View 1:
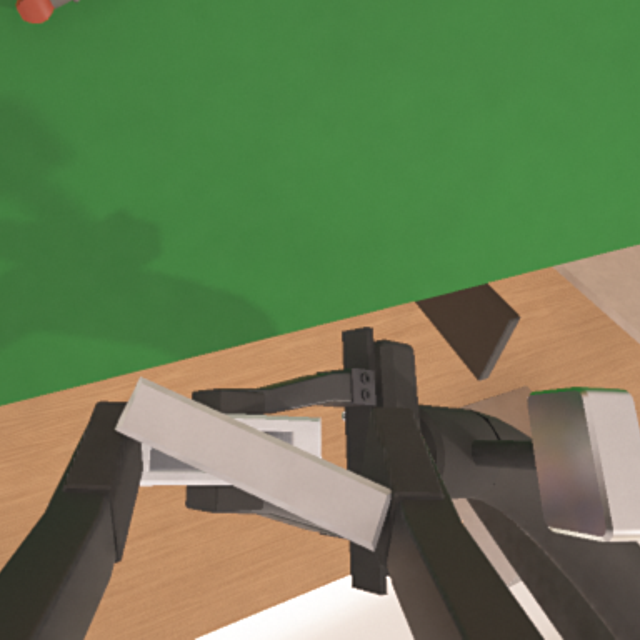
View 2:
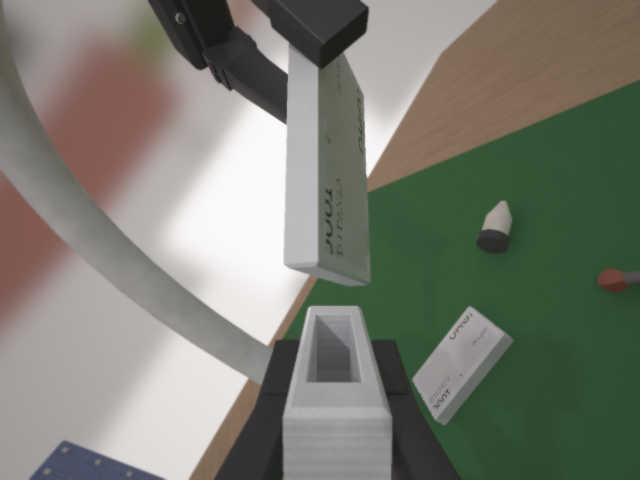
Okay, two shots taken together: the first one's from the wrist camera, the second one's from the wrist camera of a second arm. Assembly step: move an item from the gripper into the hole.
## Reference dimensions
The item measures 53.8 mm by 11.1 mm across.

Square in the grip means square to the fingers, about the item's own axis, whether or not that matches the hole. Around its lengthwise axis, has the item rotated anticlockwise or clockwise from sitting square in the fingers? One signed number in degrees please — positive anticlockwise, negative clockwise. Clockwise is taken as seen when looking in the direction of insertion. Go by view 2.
-22
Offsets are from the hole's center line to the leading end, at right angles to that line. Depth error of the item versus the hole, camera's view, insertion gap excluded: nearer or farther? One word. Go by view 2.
nearer
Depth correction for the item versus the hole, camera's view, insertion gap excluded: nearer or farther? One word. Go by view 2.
farther
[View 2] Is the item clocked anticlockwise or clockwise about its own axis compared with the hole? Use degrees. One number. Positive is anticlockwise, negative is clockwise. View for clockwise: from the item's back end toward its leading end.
-22
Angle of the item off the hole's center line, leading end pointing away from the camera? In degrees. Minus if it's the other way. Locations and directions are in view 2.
-20
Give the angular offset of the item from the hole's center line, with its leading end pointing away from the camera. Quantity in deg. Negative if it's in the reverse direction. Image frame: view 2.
-20
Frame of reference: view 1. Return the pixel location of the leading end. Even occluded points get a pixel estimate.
(249, 450)
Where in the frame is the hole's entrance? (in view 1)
(225, 450)
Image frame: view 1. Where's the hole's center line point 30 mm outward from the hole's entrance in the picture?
(252, 451)
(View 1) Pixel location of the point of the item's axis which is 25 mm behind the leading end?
(250, 451)
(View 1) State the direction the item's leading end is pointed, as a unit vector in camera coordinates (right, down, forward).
[-0.01, 0.34, 0.94]
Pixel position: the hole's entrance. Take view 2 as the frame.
(334, 339)
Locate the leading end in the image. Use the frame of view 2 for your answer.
(335, 278)
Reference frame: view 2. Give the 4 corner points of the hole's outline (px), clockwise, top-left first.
(316, 313), (350, 313), (361, 381), (307, 381)
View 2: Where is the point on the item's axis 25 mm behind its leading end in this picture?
(334, 211)
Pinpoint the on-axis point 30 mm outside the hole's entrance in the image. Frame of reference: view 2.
(334, 258)
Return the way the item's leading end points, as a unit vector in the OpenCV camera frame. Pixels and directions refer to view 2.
[0.01, 0.97, -0.24]
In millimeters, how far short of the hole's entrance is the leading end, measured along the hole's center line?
23 mm
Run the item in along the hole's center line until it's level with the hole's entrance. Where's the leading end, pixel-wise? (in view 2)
(335, 341)
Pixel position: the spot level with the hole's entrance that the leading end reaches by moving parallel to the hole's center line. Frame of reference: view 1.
(229, 449)
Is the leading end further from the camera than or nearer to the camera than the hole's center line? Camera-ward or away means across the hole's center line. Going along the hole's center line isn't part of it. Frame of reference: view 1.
Further
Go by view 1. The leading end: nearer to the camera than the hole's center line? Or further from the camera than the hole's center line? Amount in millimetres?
2 mm further
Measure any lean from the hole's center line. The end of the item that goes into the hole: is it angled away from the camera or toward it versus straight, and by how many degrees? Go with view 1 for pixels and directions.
Away from the camera, 20°
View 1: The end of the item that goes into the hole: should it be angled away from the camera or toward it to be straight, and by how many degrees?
Toward the camera, 20°
